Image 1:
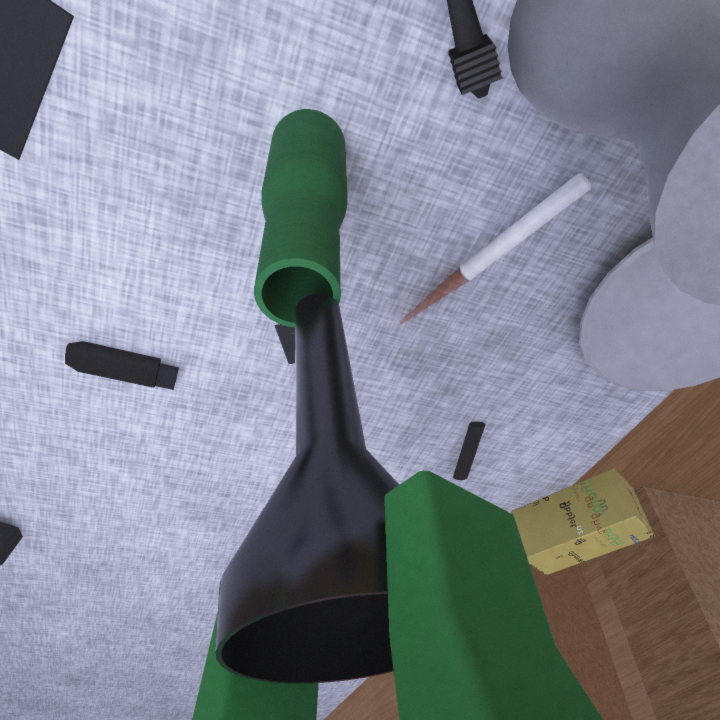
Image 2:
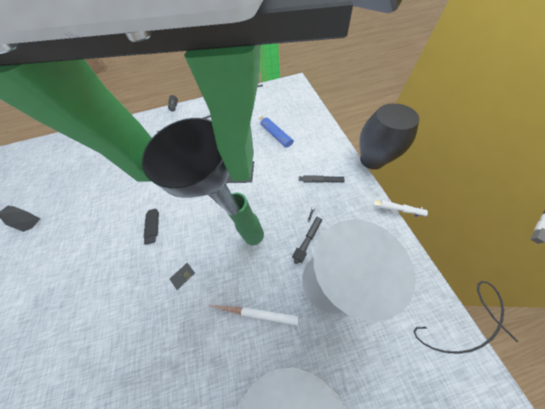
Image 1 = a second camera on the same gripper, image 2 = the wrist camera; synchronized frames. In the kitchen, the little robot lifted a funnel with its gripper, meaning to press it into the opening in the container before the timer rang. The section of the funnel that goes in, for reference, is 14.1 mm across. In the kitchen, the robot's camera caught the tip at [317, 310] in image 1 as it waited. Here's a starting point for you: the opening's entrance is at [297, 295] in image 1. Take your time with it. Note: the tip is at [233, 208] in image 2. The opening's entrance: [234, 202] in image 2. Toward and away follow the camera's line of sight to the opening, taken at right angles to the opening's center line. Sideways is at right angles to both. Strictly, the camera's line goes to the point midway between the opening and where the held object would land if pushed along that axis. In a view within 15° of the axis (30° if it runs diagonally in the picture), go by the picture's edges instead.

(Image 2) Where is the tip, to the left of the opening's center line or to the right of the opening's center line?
Left
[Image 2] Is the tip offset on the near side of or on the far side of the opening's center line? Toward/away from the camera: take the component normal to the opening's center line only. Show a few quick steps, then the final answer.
Image 2: tip at [233, 208], opening at [234, 202]
Image 1: tip at [317, 310], opening at [297, 295]
Let g be the gap along the axis, d the offset away from image 2's camera, and s the offset to the right in image 2
s ≈ -4.1 mm
In image 2 it looks -3.9 mm out along the axis: 0.54 g + 0.84 d + 0.02 s = -3.9
In image 1 it looks 5.3 mm across the axis (right is positive): -1.0 d - 0.09 s = 5.3
Solving: g = 0.6 mm, d = -4.9 mm
Final answer: Near side
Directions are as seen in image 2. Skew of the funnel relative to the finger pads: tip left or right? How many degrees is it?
Left, 1°
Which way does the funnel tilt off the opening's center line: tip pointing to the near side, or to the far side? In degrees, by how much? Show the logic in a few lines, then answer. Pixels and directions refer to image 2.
If it were straight, the funnel would be seen about 31° from end-on
It's seen about 27° from end-on
Its rear end leans 31 - 27 = 4° to the near side, so its tip points to the far side
Final answer: Far side, 4°
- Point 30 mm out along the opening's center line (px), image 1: [290, 383]
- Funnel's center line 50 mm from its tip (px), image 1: [334, 485]
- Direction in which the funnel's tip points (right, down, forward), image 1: [-0.12, -0.71, 0.69]
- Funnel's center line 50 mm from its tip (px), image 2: [209, 179]
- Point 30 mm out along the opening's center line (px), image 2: [223, 183]
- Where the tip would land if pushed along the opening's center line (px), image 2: [233, 209]
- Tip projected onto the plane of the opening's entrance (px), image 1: [317, 309]
